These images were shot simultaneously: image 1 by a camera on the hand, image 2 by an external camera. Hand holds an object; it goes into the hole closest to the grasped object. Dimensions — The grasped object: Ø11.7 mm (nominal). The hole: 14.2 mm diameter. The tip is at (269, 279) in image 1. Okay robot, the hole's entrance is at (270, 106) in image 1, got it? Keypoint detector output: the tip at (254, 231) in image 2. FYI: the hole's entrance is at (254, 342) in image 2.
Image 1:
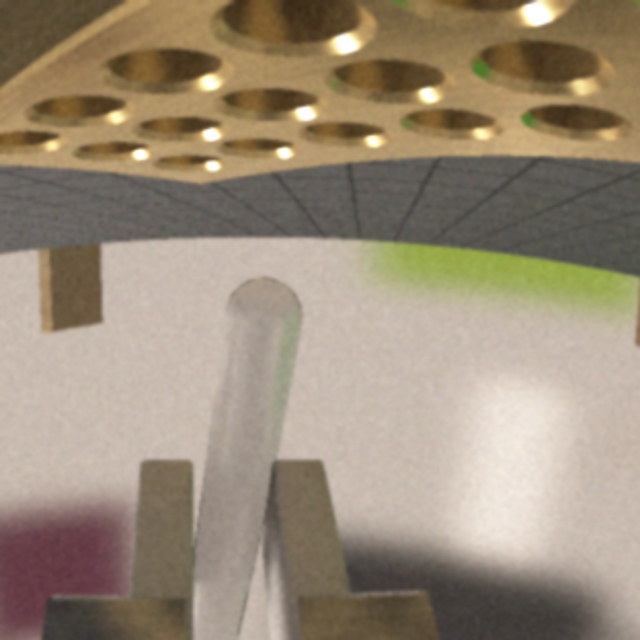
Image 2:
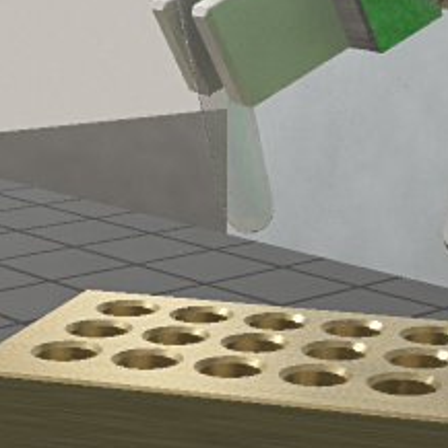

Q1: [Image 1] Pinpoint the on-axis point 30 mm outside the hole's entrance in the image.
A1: (271, 300)
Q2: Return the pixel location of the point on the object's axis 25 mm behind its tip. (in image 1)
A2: (245, 430)
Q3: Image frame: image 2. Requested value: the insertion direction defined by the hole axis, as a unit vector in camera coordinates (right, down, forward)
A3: [-0.02, 0.93, 0.37]
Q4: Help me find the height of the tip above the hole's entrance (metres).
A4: 0.0268
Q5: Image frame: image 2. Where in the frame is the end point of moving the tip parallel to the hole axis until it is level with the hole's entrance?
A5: (253, 342)
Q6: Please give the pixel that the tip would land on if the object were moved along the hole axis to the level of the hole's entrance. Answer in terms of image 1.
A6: (268, 106)
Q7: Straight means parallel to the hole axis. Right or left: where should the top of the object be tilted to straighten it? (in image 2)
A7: right
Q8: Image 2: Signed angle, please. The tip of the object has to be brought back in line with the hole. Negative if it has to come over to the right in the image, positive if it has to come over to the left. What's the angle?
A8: 12.5°
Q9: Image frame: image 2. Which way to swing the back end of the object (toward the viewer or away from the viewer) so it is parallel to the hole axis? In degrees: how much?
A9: 0.9 degrees toward
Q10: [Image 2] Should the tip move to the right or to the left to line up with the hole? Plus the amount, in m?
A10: 0.0004 m right
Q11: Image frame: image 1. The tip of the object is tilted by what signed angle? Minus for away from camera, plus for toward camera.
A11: +10.0°
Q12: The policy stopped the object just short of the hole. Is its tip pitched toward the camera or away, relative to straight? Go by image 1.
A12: Its tip is pitched toward the camera.
